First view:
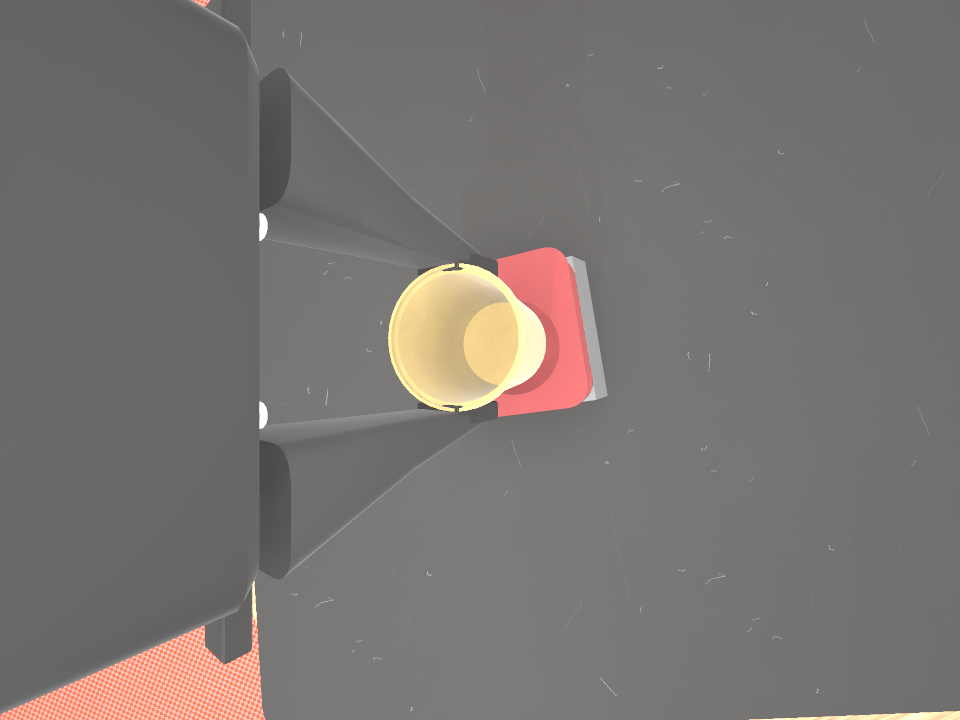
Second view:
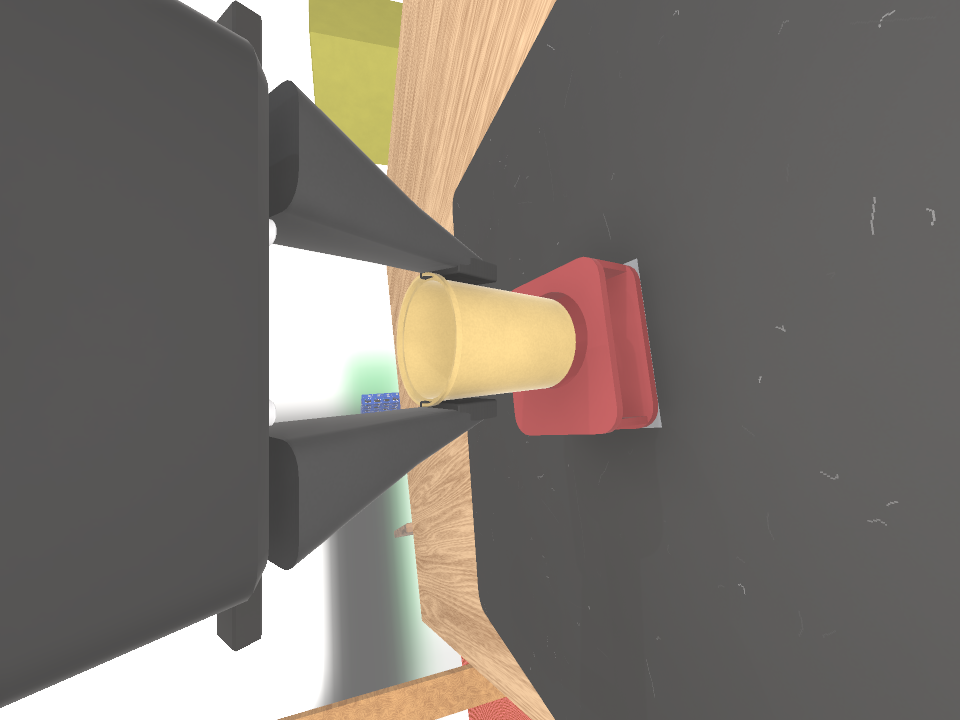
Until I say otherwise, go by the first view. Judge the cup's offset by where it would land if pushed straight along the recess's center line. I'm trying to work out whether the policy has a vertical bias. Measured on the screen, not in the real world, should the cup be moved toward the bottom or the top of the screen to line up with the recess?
Bottom

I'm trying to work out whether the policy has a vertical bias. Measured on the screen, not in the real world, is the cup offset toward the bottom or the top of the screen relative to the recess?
Top

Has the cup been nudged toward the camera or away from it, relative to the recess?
Away from it
